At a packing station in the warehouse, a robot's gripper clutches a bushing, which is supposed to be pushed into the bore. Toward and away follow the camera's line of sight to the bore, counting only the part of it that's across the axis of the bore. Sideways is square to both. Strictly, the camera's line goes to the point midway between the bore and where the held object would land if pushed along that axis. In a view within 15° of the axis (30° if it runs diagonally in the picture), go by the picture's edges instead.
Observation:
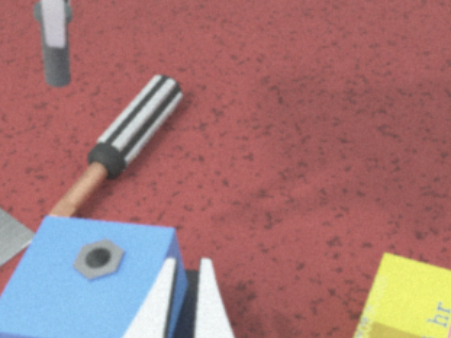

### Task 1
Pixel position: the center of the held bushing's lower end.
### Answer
(58,79)

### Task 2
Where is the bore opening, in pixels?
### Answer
(98,257)

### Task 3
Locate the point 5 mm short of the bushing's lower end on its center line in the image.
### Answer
(56,64)

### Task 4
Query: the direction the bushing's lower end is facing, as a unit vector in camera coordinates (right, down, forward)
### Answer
[-0.16, 0.60, 0.79]

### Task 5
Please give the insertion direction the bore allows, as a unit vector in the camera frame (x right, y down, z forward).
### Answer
[0.10, 0.64, 0.76]

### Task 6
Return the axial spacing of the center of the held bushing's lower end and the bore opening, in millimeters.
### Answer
39.2

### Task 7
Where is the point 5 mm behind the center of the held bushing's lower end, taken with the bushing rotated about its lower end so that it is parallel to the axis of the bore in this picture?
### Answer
(52,64)

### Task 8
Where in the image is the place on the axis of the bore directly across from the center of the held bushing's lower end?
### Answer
(56,158)

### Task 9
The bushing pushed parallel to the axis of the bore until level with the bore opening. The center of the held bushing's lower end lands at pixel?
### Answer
(94,179)

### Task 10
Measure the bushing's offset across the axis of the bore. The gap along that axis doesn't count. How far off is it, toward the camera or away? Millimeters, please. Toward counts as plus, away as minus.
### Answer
-35.6 mm

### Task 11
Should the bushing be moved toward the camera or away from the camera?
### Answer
toward the camera
